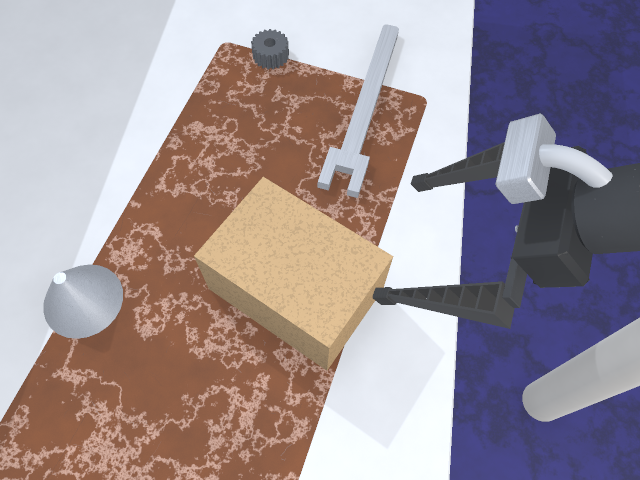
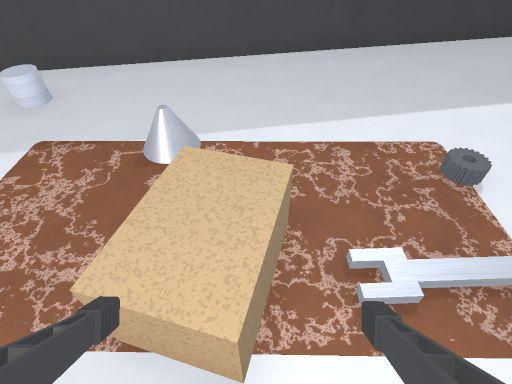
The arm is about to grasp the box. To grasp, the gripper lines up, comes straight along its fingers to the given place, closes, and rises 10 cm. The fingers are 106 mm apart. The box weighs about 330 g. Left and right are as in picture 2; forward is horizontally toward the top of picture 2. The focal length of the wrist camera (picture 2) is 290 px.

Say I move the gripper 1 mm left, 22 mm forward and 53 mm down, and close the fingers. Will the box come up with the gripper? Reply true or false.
false

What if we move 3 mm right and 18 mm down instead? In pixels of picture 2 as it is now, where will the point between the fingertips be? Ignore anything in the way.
[247, 329]

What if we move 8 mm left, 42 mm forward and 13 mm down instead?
[229, 250]

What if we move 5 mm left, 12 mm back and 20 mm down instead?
[229, 359]

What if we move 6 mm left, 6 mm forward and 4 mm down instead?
[228, 305]
